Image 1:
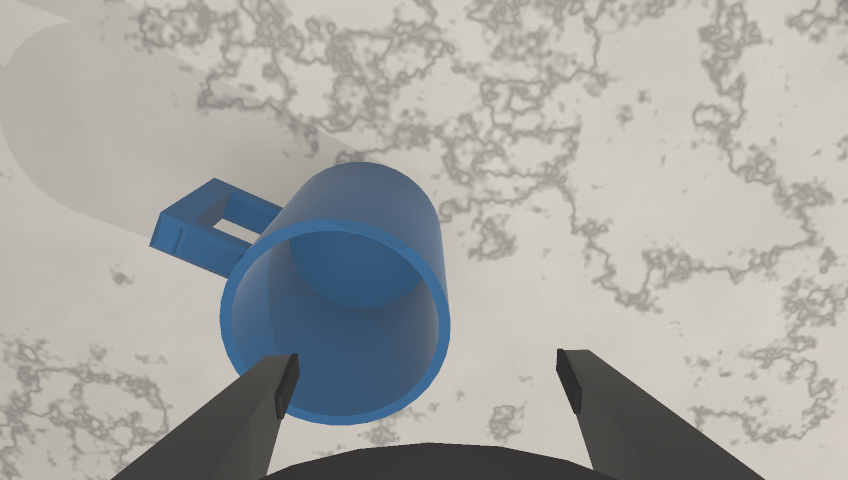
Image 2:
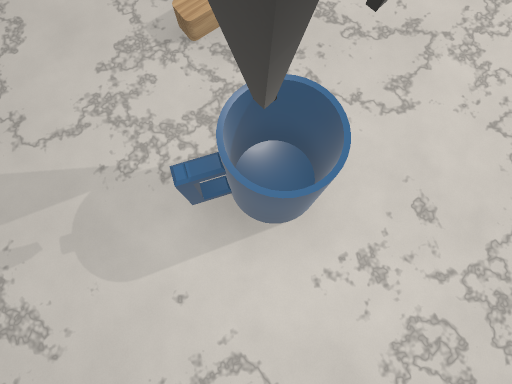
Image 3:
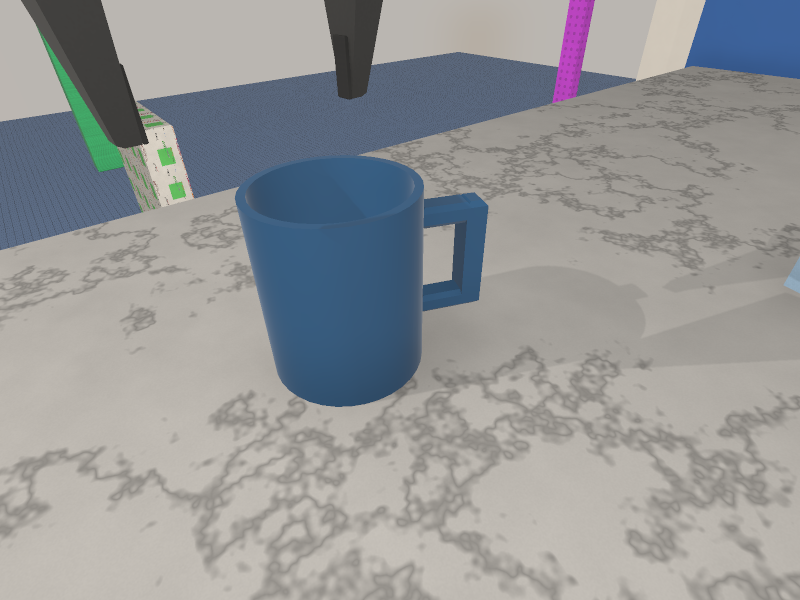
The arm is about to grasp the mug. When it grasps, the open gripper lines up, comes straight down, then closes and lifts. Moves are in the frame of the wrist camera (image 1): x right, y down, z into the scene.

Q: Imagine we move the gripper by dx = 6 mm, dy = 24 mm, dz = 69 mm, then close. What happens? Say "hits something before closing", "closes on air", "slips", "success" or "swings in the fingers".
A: hits something before closing
